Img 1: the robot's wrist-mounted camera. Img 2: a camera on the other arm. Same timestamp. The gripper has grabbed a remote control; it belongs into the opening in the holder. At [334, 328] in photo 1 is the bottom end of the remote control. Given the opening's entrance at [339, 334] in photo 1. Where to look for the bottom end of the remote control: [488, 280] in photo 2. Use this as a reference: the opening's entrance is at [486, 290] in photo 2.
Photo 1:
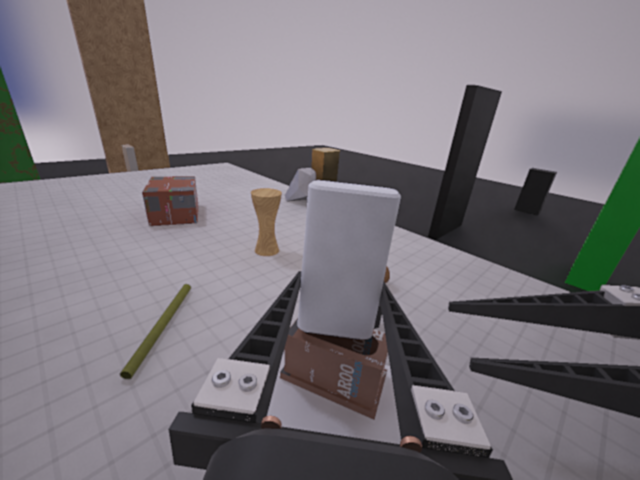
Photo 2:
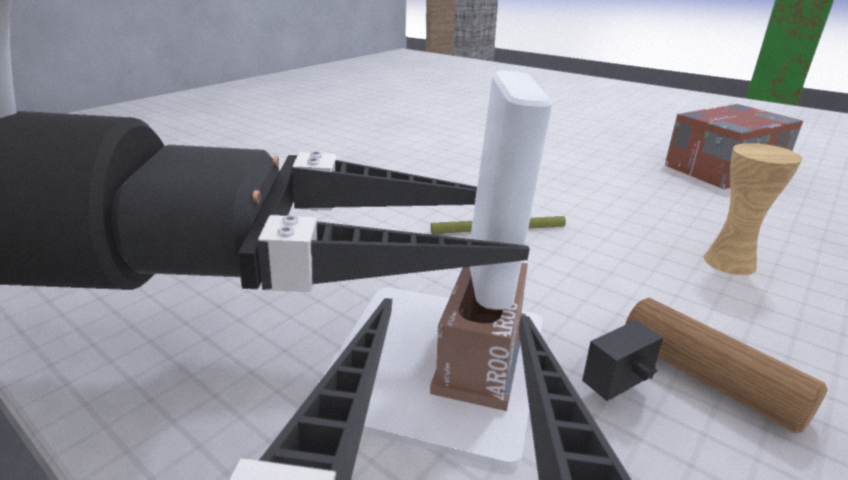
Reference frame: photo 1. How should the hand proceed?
Tilt the remote control's top 4° toward the camera, pivoting on its tip. Twist it 18° clockwise, as seen from its top. Shift the remote control 3.3 mm right and 0.9 mm toward the camera. Then guide it straight in.
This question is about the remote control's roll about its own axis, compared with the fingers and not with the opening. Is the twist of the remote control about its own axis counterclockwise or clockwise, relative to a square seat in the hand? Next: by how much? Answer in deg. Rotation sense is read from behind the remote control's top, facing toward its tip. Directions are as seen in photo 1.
0°
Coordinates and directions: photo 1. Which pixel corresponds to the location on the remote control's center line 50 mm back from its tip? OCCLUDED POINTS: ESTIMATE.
[345, 252]
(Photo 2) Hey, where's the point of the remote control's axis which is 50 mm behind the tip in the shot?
[505, 175]
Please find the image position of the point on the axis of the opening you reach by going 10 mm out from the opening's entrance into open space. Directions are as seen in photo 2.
[488, 271]
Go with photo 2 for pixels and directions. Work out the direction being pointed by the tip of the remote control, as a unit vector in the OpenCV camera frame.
[-0.07, 0.86, 0.50]
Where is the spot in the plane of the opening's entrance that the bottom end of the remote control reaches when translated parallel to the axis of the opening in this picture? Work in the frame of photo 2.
[488, 286]
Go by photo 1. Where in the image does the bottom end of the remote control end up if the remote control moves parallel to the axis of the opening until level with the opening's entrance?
[334, 332]
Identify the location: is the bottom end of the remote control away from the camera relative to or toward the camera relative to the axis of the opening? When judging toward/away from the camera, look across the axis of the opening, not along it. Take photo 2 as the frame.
away
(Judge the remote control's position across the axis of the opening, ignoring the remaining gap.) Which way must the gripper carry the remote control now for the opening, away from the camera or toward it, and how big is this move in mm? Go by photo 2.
Toward the camera, 3.4 mm.
